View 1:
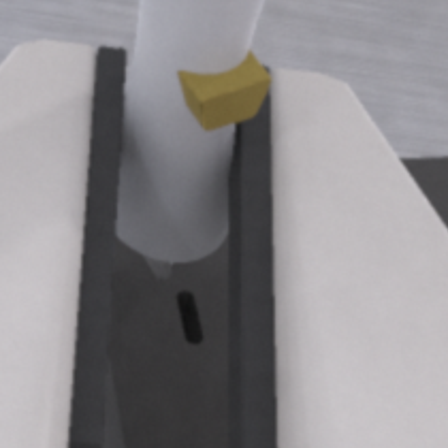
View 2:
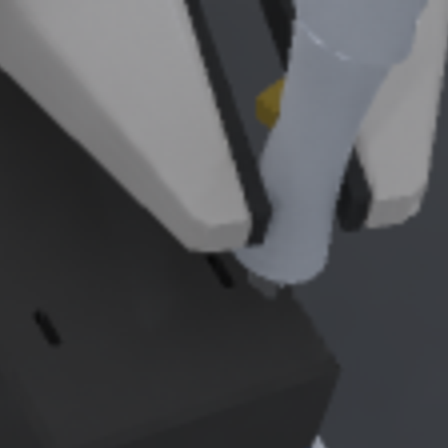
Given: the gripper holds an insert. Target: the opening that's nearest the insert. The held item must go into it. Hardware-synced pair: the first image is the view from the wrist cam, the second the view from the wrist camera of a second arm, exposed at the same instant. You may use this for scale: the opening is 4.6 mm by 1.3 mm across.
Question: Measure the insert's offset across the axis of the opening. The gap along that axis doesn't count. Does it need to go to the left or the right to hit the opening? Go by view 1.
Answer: right

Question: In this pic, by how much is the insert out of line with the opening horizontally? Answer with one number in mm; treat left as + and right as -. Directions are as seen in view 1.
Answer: +3.4 mm

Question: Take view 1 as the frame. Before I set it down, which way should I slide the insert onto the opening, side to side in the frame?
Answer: Right

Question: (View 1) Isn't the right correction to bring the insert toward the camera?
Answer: Yes

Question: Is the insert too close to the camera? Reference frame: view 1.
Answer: No.

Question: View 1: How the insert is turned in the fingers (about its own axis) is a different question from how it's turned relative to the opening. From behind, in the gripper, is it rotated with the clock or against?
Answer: against

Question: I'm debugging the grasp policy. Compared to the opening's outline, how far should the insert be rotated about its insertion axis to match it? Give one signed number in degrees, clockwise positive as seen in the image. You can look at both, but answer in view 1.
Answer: 18°
